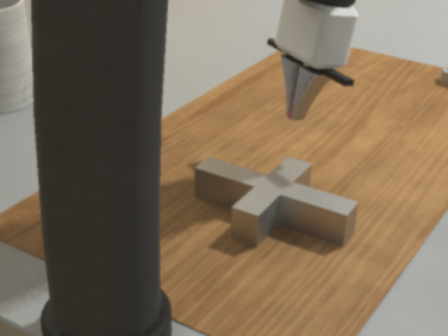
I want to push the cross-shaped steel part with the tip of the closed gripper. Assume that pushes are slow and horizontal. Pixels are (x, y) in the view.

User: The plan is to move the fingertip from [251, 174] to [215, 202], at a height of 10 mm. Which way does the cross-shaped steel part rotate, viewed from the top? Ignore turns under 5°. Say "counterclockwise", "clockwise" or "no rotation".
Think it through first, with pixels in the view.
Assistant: In the view, it goes mostly left.
The center of mass is at [273, 199]. Projected to the push's height, it's at [272, 205].
The push's line passes above the center of mass.
Pushing left, above the center of mass, turns it counterclockwise.
Answer: counterclockwise
